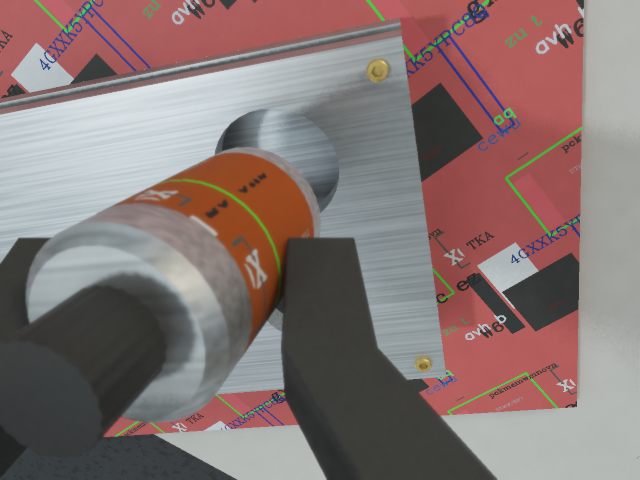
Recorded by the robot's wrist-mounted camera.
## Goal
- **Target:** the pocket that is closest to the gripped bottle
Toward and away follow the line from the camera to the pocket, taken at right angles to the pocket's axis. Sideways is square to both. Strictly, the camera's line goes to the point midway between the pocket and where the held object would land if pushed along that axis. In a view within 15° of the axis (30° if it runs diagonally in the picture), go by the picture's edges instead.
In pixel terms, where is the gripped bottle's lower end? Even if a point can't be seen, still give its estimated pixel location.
(255, 214)

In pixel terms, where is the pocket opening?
(276, 170)

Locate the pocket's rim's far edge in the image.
(253, 220)

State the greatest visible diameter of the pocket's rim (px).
128

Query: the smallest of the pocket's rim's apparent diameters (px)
115

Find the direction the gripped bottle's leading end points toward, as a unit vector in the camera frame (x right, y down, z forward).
[0.24, -0.34, 0.91]

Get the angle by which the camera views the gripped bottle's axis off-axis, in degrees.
27

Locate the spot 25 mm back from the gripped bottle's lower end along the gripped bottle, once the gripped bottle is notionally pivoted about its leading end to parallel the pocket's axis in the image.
(221, 290)

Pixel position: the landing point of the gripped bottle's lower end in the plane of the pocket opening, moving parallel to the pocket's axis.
(275, 170)

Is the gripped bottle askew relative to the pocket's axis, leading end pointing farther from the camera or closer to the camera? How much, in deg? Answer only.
5° farther

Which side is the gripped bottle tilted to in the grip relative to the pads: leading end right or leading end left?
Right

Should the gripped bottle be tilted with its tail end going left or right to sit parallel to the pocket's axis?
Right

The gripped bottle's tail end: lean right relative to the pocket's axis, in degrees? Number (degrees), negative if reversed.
-11
